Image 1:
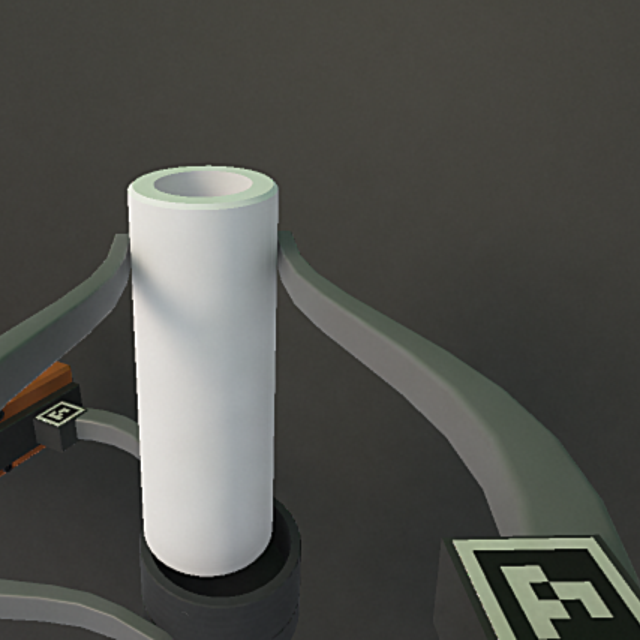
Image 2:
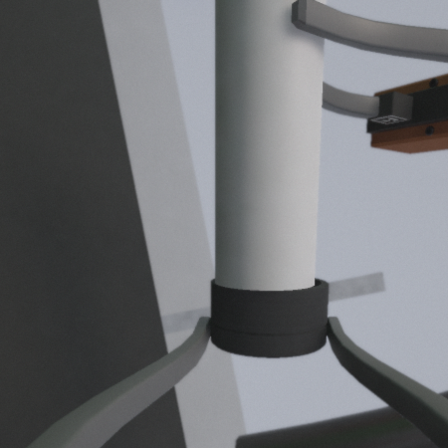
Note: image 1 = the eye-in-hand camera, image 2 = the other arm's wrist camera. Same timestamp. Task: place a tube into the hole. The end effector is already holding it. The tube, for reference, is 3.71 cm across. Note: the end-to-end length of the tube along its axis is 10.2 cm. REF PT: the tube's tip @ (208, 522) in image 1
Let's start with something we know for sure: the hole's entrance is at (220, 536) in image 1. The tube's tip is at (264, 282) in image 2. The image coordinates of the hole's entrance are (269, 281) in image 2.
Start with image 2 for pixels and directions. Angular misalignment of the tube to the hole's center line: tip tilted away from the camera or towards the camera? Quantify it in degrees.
0°
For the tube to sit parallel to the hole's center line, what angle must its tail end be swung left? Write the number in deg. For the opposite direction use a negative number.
0
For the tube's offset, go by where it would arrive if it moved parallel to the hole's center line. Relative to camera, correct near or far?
Far
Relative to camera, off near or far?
Near
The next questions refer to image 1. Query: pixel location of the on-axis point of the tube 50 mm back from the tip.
(205, 370)
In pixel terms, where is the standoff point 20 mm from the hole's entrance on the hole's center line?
(219, 476)
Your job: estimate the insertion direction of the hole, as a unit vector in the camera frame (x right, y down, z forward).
[0.01, 0.96, 0.28]
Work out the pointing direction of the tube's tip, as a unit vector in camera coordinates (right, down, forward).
[0.01, 0.96, 0.28]
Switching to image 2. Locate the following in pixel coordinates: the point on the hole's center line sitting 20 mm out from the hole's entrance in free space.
(271, 228)
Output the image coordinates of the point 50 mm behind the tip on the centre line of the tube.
(267, 142)
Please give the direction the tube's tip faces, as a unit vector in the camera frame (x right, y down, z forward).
[-0.02, 0.98, 0.18]
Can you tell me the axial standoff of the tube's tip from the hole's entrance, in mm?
0 mm
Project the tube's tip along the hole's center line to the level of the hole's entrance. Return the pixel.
(264, 283)
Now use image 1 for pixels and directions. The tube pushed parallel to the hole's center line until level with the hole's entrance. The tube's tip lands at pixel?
(208, 523)
